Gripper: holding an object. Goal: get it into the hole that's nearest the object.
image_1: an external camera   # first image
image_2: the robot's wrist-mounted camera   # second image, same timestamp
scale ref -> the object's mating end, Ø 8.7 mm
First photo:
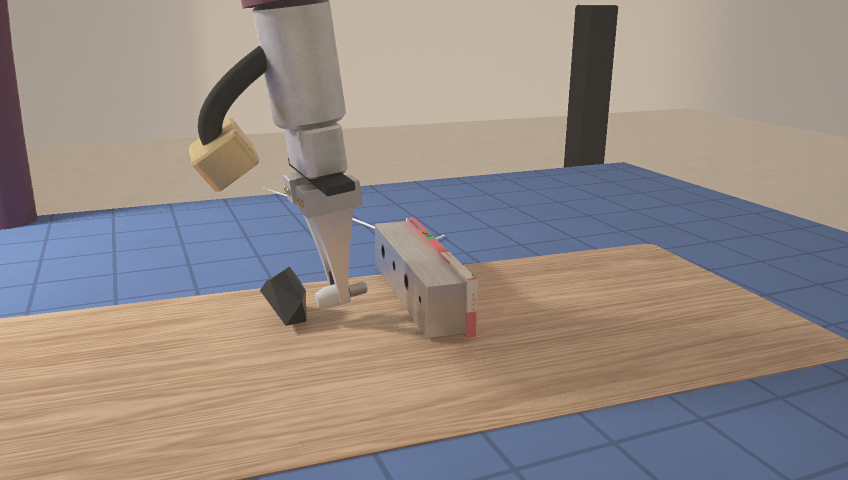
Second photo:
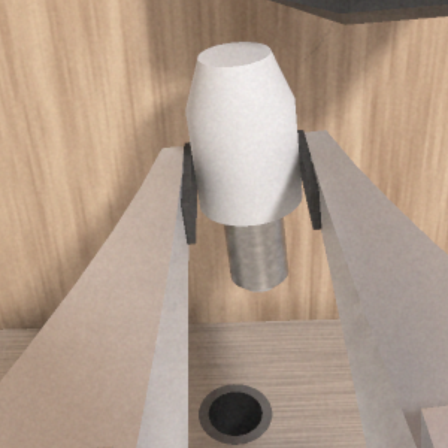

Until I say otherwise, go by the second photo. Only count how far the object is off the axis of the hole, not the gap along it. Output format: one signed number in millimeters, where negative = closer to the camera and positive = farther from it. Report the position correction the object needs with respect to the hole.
-2
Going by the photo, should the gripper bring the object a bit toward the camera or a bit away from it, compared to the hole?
A bit toward the camera, 2 mm.
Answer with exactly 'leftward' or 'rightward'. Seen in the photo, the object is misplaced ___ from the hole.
rightward
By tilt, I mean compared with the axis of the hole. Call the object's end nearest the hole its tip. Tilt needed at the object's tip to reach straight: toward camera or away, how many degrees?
Away, 7°
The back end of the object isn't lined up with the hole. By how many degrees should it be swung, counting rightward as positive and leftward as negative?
+7°
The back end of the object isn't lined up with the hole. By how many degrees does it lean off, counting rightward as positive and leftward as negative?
-7°
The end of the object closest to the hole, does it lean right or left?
It leans right.
